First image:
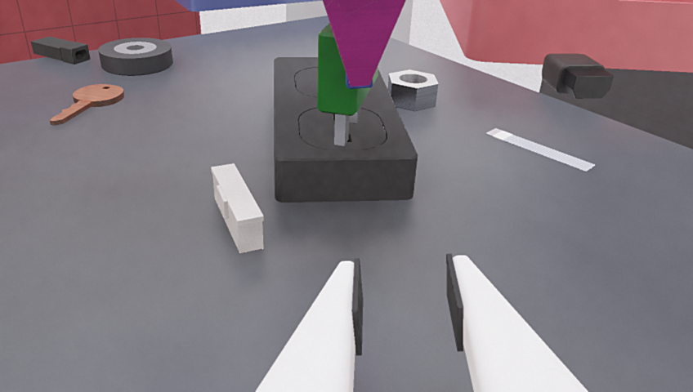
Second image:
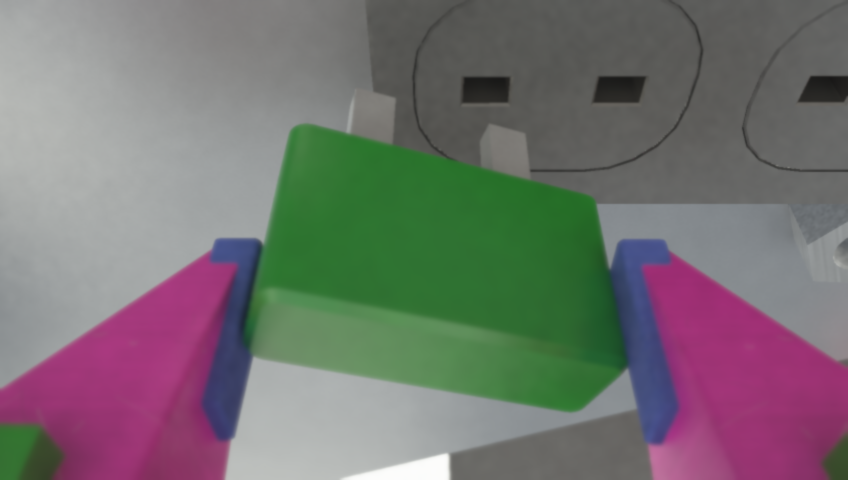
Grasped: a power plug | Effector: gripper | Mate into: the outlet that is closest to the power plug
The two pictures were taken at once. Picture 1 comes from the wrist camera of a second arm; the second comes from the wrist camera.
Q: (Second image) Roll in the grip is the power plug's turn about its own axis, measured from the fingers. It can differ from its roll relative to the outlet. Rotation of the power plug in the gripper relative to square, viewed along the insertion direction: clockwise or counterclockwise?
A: Clockwise
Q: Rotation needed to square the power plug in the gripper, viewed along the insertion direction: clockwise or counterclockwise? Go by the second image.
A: Counterclockwise
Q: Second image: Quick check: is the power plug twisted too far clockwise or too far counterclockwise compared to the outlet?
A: clockwise
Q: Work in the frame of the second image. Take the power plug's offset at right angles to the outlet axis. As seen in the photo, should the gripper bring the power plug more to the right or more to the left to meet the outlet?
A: It should bring it more to the right.
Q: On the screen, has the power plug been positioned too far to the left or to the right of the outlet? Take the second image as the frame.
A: It has been positioned too far to the left.
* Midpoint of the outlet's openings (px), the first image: (341, 126)
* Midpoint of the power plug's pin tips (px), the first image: (347, 131)
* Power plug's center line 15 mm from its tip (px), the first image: (349, 95)
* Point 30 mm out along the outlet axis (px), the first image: (344, 58)
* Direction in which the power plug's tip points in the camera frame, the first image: [-0.04, 0.86, 0.51]
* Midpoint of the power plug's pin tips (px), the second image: (439, 118)
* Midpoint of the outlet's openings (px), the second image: (552, 91)
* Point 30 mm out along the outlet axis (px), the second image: (576, 228)
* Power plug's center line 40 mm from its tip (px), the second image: (438, 331)
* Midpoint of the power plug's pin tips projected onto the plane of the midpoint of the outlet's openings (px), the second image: (439, 93)
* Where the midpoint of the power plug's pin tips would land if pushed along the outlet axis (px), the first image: (347, 145)
